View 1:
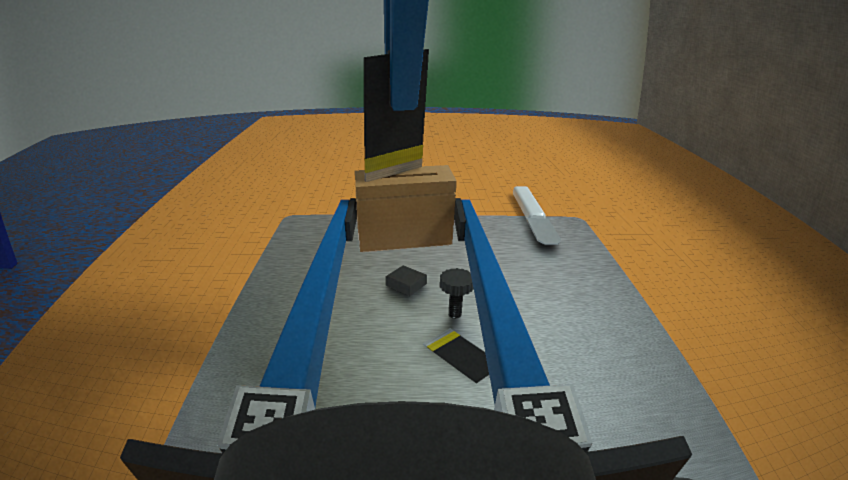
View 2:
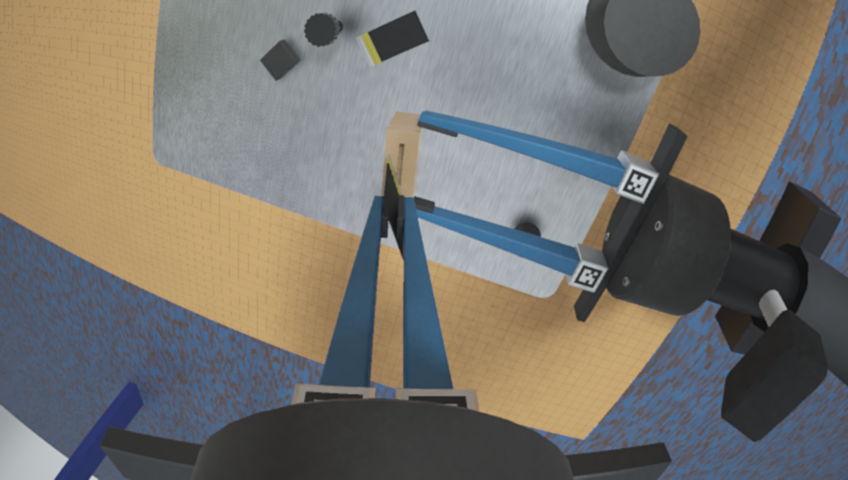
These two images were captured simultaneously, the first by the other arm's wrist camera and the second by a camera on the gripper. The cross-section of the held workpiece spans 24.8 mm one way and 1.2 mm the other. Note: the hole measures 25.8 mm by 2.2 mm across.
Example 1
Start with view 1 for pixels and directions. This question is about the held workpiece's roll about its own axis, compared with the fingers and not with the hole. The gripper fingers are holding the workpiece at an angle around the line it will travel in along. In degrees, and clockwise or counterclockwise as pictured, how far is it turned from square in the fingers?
18.9 degrees, counterclockwise

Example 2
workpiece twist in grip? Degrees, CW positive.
-18.9°

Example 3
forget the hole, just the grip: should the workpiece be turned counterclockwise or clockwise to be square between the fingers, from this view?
clockwise

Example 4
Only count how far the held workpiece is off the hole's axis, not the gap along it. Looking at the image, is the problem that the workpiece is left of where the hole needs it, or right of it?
It's left of it.

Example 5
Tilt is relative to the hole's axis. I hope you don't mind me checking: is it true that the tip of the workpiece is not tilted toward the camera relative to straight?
Yes

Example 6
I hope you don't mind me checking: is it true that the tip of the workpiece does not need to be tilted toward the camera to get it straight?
No

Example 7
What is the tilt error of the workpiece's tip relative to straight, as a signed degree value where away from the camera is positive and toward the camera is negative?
+6.6°

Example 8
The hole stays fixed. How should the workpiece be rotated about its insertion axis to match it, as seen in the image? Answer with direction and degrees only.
clockwise 21.7 degrees

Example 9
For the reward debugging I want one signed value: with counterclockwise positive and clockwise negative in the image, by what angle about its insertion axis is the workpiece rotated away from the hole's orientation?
21.7°

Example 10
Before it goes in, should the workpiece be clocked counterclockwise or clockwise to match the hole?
clockwise
